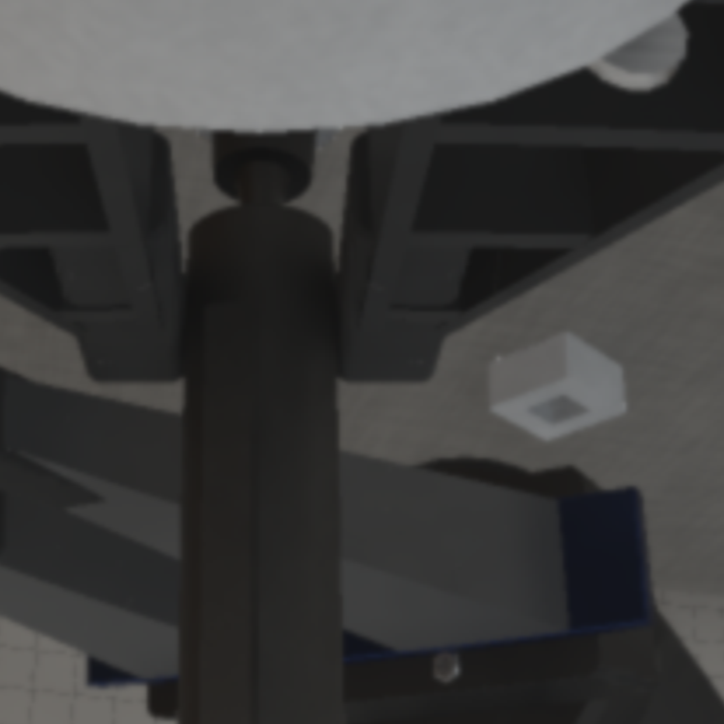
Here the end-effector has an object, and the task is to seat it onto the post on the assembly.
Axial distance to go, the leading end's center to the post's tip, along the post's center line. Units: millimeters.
2.0 mm
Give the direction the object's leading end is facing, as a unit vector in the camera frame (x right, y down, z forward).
[0.00, -0.94, 0.35]
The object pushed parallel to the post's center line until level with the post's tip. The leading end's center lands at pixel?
[261, 221]
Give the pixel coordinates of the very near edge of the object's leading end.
[262, 201]
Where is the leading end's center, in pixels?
[260, 237]
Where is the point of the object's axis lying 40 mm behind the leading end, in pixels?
[260, 620]
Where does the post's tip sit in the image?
[260, 221]
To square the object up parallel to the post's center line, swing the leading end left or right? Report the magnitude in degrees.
right, 2°
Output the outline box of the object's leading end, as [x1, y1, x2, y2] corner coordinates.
[186, 201, 333, 270]
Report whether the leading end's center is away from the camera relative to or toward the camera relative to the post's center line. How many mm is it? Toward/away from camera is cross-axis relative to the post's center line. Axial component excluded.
0.0 mm
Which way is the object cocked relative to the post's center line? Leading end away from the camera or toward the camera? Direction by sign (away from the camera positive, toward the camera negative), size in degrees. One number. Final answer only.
-5
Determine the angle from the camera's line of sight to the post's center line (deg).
56°
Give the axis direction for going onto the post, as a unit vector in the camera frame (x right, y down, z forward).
[0.04, -0.90, 0.44]
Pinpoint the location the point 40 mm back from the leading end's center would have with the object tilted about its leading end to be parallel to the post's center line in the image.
[243, 609]
